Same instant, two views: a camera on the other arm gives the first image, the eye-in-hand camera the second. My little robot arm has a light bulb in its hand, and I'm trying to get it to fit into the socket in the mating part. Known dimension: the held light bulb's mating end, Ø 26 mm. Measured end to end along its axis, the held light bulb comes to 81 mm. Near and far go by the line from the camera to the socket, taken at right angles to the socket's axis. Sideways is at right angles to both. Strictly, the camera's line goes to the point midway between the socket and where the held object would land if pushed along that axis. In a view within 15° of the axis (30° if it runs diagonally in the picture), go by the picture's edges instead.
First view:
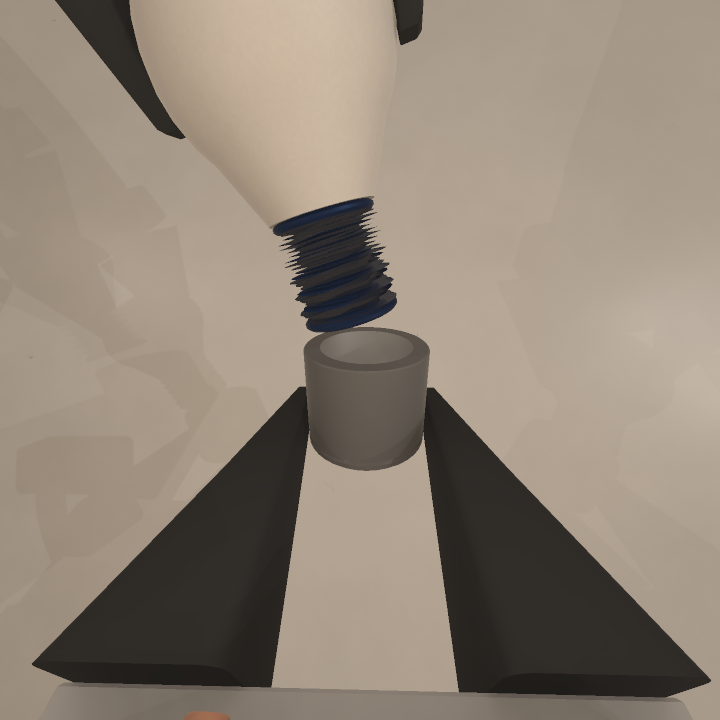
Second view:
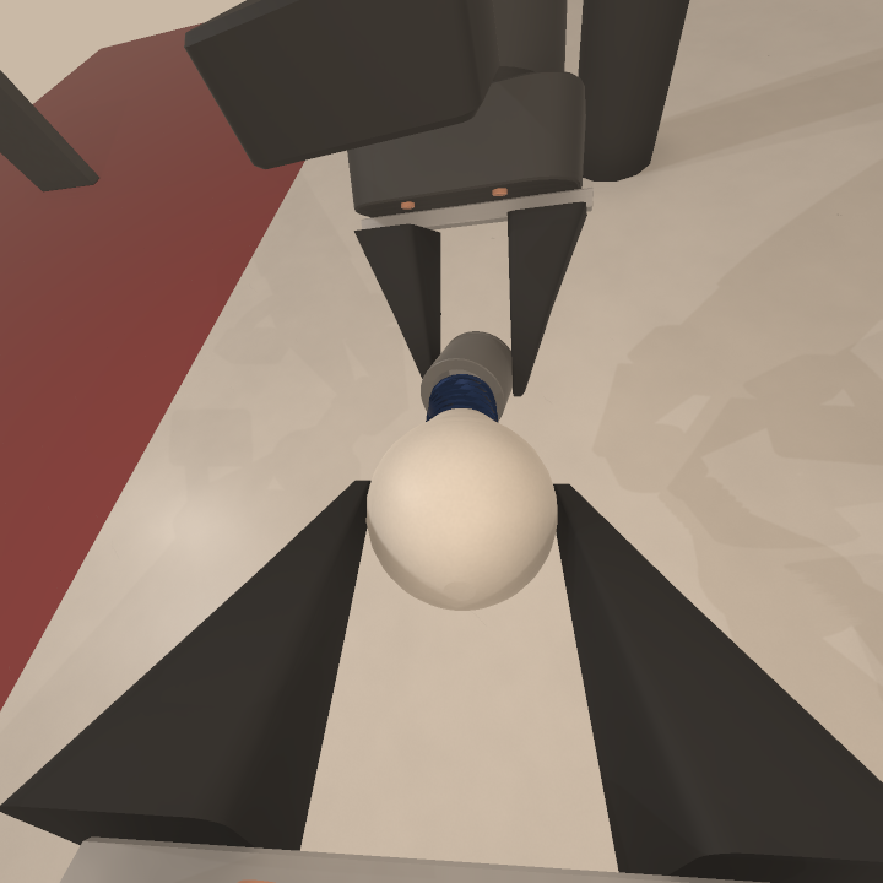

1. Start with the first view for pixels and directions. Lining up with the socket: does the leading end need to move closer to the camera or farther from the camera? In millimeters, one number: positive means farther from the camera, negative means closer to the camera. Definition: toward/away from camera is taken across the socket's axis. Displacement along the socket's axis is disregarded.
4.5
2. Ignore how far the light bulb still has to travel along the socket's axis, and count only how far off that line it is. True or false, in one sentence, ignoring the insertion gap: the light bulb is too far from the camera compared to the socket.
False, it is not too far from the camera.
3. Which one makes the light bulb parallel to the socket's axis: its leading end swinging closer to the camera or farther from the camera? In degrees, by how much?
farther, 1 deg
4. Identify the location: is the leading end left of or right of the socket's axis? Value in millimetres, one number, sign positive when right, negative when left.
-4.0
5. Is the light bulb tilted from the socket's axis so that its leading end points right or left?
right
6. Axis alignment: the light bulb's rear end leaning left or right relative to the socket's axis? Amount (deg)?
left, 15 deg
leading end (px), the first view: [352, 315]
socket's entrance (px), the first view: [366, 345]
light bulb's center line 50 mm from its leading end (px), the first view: [287, 95]
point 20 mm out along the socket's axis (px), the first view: [366, 275]
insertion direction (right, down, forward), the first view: [0.00, 0.93, 0.37]
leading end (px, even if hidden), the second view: [462, 402]
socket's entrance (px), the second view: [461, 399]
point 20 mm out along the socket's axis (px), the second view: [446, 425]
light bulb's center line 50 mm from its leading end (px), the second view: [460, 492]
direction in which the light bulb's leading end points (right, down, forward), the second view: [0.05, -0.57, 0.82]
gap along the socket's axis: 10.2 mm
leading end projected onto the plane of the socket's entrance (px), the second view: [468, 389]
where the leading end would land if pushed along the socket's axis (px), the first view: [352, 350]
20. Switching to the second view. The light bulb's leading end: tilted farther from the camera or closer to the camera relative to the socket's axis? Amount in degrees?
farther, 7 deg
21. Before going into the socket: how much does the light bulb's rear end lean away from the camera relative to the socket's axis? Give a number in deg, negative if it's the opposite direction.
-7
